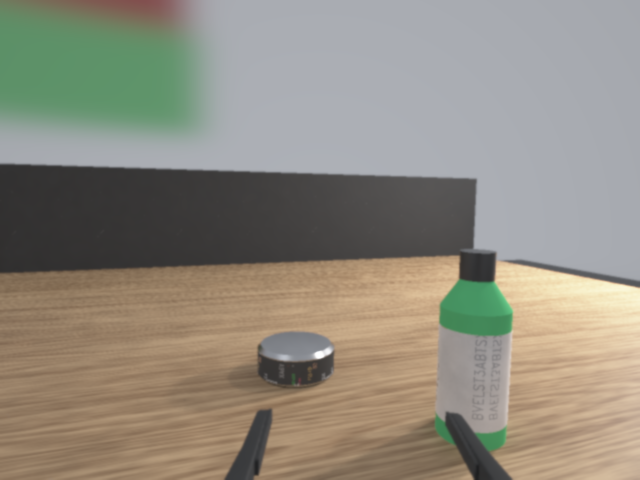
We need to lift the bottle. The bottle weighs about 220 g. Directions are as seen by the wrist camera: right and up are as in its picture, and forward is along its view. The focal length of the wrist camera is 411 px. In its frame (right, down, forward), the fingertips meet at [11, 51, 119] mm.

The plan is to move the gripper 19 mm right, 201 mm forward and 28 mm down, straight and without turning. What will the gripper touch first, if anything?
Nothing

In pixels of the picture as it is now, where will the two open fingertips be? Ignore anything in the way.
[326, 340] and [390, 341]
